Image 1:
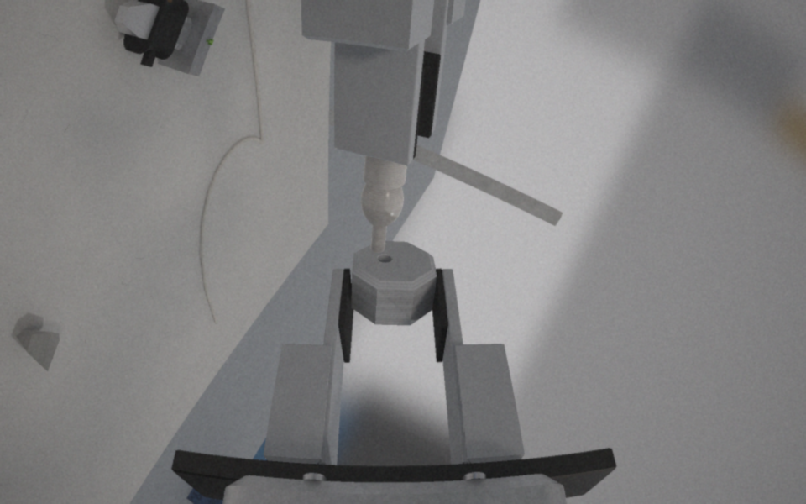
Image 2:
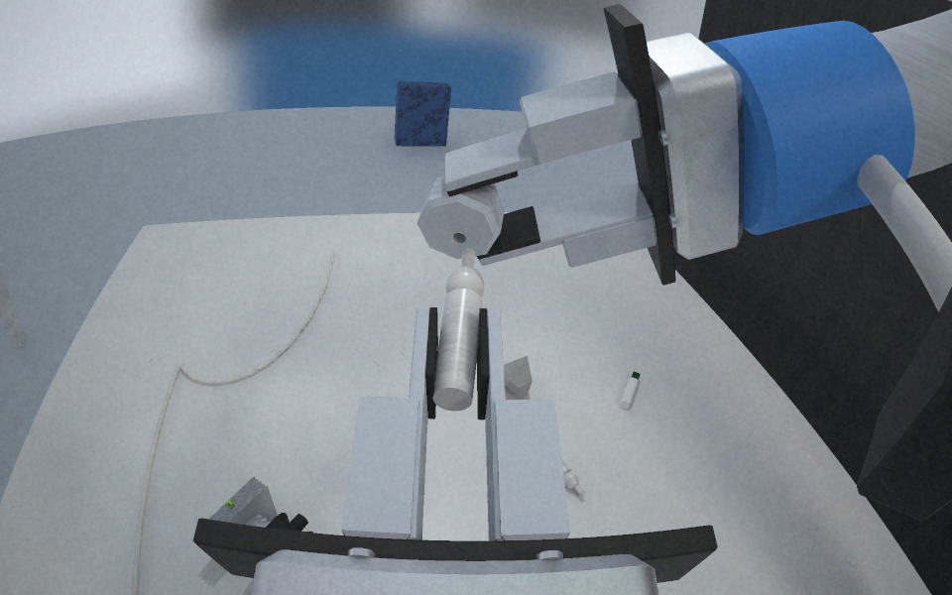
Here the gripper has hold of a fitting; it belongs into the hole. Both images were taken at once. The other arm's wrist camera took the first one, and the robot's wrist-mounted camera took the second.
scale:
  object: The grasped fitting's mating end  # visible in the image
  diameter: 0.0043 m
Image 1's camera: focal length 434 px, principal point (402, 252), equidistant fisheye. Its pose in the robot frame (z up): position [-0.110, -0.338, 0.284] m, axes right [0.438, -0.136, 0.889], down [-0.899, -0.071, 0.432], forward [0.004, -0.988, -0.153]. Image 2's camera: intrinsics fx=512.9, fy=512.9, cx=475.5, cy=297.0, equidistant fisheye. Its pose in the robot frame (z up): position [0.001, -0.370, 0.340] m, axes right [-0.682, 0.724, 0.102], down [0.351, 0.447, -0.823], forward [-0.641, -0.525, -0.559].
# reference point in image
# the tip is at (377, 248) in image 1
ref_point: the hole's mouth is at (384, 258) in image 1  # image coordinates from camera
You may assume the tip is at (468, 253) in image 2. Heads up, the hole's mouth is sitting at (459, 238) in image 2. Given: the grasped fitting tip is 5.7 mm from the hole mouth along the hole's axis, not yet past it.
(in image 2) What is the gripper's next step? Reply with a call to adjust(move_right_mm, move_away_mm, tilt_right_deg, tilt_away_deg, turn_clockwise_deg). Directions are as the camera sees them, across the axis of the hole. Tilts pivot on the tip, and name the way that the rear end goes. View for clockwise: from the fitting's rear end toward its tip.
adjust(-4.5, -0.3, -4, 4, 0)
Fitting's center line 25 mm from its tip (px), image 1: (384, 176)
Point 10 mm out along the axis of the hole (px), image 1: (386, 231)
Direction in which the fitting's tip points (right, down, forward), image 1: [-0.11, 0.78, 0.61]
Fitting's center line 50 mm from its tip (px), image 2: (455, 369)
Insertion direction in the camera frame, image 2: [0.15, -0.71, 0.69]
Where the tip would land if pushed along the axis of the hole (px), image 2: (471, 242)
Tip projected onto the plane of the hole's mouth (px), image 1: (376, 264)
